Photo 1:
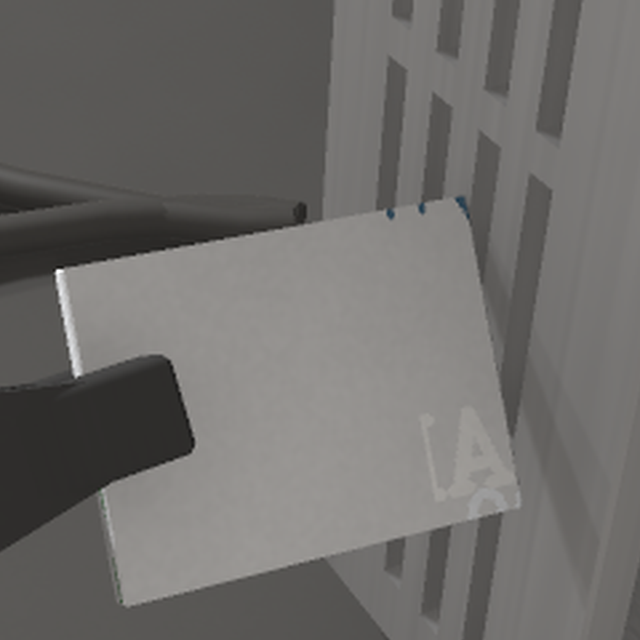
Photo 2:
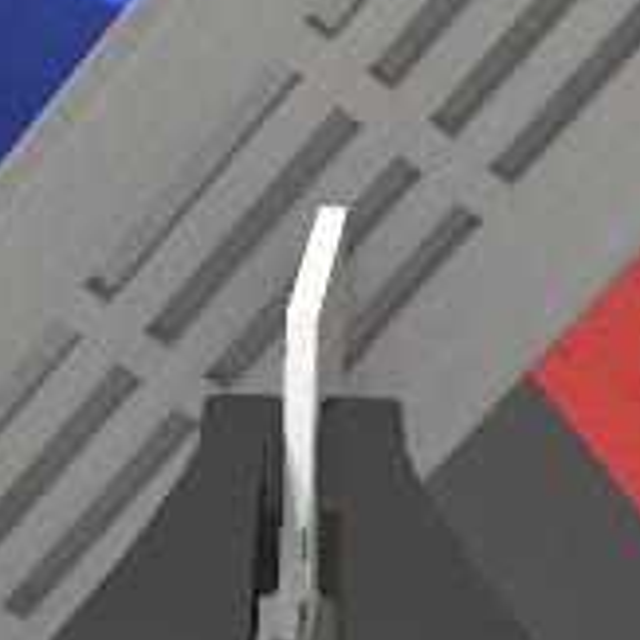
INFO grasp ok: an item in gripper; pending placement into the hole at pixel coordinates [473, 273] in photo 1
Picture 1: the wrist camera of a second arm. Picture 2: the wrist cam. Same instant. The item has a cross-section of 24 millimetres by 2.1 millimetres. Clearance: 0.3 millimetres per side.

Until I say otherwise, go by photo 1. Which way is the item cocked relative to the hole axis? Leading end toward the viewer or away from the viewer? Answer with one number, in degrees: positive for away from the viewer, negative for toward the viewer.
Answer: -3
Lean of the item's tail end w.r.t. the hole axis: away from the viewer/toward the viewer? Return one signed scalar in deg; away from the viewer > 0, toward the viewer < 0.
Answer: 3
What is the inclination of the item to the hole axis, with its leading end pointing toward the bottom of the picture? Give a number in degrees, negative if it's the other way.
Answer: 7
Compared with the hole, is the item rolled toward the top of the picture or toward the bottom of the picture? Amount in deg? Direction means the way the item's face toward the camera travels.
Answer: Up, 38°
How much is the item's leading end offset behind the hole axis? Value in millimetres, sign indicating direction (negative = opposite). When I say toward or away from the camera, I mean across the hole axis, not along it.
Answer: -0.8
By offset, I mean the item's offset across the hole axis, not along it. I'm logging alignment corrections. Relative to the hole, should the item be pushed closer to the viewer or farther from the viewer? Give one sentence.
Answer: It should be pushed farther from the viewer.
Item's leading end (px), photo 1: [488, 350]
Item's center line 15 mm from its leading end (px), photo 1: [309, 389]
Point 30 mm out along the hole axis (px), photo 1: [123, 391]
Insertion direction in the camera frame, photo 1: [0.88, -0.28, 0.40]
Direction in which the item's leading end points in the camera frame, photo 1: [0.93, -0.18, 0.33]
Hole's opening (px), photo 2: [311, 277]
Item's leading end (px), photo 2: [329, 352]
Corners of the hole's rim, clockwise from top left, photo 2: [398, 153], [425, 174], [228, 395], [202, 376]
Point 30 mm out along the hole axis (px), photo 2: [308, 432]
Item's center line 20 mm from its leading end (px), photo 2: [310, 429]
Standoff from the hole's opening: 1.5 mm
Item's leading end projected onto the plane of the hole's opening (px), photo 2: [329, 345]
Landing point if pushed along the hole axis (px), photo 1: [504, 344]
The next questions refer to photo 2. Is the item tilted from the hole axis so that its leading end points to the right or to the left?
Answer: Right
